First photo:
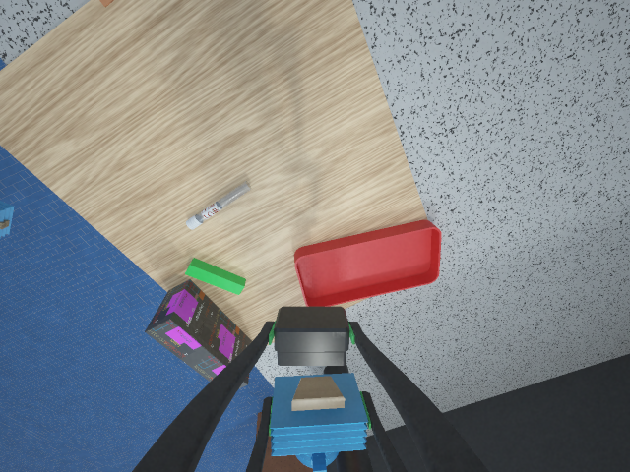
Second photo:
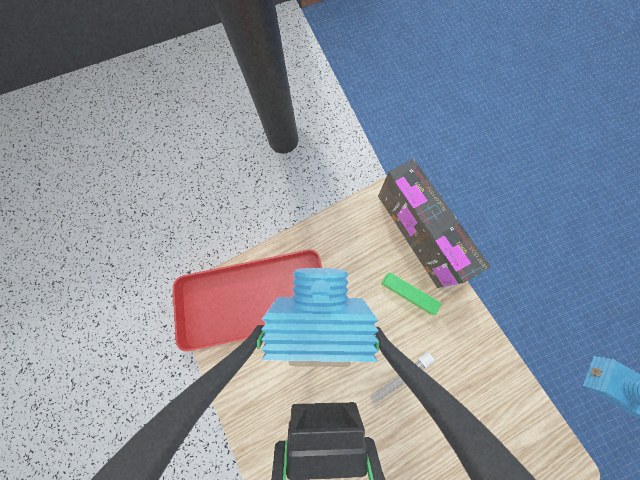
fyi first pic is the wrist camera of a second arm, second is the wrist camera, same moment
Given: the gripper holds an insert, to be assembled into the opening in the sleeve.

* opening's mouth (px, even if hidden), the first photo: (311, 352)
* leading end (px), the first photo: (317, 386)
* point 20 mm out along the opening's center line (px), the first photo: (311, 379)
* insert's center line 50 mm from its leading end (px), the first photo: (316, 447)
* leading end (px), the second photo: (319, 359)
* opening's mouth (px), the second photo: (325, 416)
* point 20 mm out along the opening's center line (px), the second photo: (326, 380)
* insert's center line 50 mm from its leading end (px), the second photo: (320, 271)
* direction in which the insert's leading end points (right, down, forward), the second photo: [-0.01, 1.00, 0.01]
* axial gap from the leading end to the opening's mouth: 0.0298 m
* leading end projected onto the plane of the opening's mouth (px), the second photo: (318, 410)
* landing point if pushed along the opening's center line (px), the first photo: (317, 347)
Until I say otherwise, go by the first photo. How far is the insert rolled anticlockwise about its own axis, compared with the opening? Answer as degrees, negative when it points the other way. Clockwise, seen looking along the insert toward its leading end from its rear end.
-4
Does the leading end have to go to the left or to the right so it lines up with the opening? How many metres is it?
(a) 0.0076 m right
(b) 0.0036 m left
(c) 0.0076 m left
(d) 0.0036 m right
b
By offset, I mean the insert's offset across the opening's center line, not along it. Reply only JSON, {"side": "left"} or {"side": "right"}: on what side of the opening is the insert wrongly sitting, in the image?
{"side": "right"}
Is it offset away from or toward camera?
Away
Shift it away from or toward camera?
Toward
